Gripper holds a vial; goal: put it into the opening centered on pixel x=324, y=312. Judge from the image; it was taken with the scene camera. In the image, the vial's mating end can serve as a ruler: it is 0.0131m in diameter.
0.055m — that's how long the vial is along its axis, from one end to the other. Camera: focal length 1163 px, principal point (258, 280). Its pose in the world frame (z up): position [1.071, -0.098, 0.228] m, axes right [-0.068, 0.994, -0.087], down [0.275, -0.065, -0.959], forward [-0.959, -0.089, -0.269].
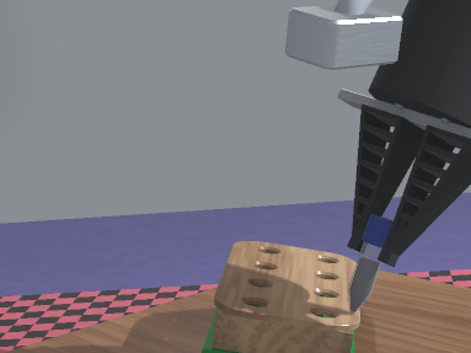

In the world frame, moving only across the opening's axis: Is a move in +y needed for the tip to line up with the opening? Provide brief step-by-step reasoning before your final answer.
Move right ≈ -15.3 mm, along [0.05, 0.97, -0.23]
Move away from the camera ≈ -7.0 mm, along [-1.00, 0.05, -0.01]
y: -15.3 × 0.97 + -7.0 × 0.05 = -15.2 mm
So: No
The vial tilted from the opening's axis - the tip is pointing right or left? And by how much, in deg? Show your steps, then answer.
Tip at (352, 312)
50 mm back along its center line: (381, 227)
If it were straight, that would be at (367, 225)
The difference has a component of 13.6 px right
At about 1.83 px/mm, that's 13.6 / 1.83 = 7.4 mm
Its back end leans asin(7.4 / 50) = 9° that way, so its tip points left
So: Left, 9°
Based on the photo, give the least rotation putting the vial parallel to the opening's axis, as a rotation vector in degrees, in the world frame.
[9, 7, -2]
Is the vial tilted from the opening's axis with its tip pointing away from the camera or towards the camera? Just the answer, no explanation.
Towards
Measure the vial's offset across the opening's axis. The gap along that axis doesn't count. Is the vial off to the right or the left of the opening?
It's off to the right.
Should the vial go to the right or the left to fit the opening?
It should go to the left.
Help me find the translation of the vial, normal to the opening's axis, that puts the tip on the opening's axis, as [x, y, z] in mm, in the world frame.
[6.2, -15.2, 3.6]
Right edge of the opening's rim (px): (336, 315)
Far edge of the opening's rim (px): (325, 309)
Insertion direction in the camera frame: [-0.14, 0.95, 0.28]
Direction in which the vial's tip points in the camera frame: [-0.30, 0.94, 0.17]
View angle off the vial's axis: 80°
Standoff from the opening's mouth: 1.0 mm
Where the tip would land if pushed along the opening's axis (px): (352, 313)
